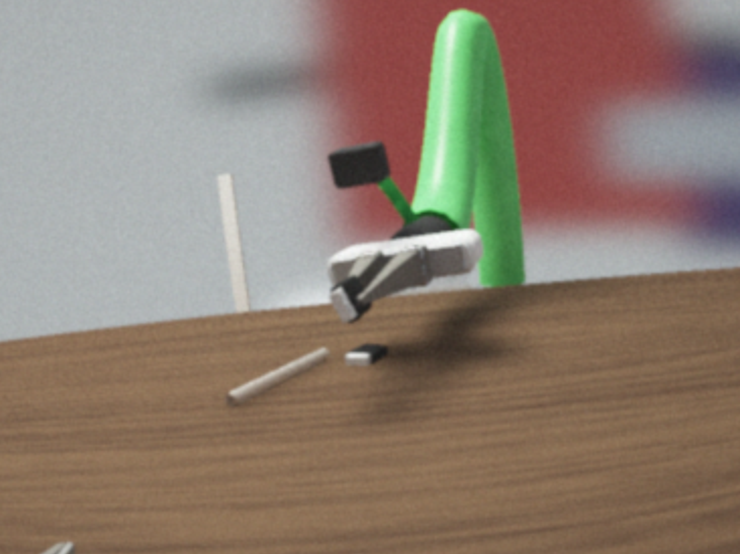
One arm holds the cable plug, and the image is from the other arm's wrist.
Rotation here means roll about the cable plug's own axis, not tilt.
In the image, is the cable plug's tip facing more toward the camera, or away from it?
toward
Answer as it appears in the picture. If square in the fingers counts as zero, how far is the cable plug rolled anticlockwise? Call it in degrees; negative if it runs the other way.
+20
